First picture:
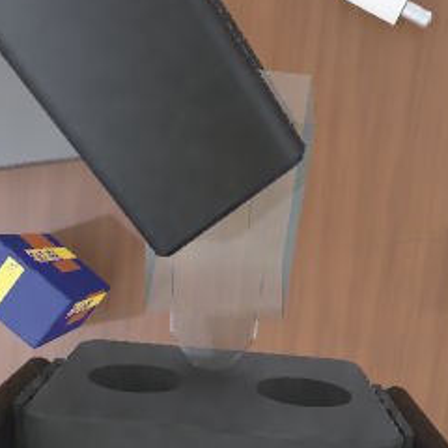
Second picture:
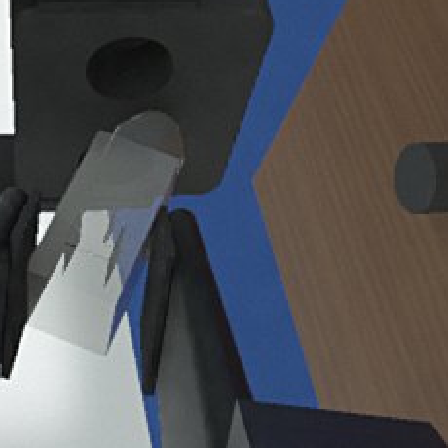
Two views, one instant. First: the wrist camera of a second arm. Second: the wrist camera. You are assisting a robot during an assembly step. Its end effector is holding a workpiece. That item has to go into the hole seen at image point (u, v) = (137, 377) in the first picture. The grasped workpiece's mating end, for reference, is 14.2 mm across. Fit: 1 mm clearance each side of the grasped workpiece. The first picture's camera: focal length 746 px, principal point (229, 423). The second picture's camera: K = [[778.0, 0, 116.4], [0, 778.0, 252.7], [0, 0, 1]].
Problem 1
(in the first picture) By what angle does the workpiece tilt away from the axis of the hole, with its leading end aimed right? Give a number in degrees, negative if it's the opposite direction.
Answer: 1
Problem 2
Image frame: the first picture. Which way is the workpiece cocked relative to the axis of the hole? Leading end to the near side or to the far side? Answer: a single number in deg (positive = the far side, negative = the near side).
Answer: 27
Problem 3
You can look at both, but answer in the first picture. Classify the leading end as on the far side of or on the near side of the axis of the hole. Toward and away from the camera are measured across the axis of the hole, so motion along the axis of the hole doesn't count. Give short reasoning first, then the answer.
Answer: The first picture: leading end at (211, 352), hole at (137, 377)
The second picture: leading end at (158, 127), hole at (130, 70)
Let g be the gap along the axis, d the offset away from the first picture's camera, and s the offset to the right in the first picture
s ≈ 12.1 mm
In the first picture it looks 4.9 mm out along the axis: 0.96 g + 0.28 d - 0.01 s = 4.9
In the second picture it looks 3.9 mm across the axis (right is positive): 0.99 d - 0.14 s = 3.9
Solving: g = 3.6 mm, d = 5.7 mm
Answer: Far side
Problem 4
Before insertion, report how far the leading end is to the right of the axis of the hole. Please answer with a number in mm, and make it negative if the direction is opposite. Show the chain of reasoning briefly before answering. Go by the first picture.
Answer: Leading end at (211, 352), hole at (137, 377)
Gap along the axis ≈ 3.7 mm
Pushed straight in, it lands at (210, 373)
Its miss has a component of 72.1 px right
Scale that way ≈ 5.97 px/mm
Offset = 72.1 / 5.97 = 12.1 mm
Answer: 12.1
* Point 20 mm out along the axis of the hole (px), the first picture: (142, 253)
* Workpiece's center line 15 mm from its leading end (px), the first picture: (217, 279)
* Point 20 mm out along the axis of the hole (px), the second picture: (141, 157)
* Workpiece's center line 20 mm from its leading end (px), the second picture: (120, 205)
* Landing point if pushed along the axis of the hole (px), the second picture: (156, 113)
